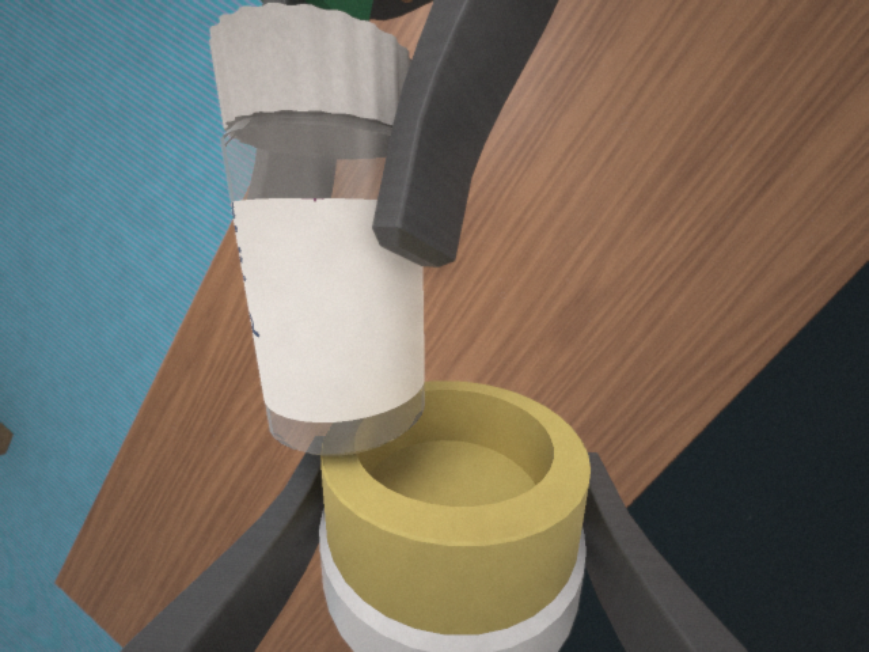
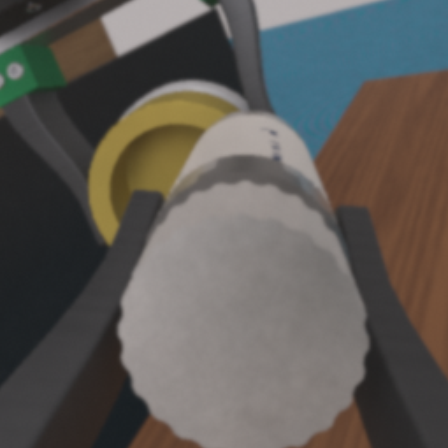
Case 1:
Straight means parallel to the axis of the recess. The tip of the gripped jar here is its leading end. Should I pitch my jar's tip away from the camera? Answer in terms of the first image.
No.

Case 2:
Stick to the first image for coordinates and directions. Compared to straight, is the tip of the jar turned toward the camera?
No

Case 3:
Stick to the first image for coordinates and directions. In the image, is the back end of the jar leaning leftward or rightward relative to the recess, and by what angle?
Leftward, 2°

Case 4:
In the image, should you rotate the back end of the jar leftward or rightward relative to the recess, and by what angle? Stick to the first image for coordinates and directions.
Rightward, 2°

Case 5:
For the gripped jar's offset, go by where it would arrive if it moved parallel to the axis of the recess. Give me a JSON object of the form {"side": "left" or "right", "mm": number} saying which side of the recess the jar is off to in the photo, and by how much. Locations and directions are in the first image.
{"side": "left", "mm": 23.5}

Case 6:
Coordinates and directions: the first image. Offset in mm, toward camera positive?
-5.9 mm
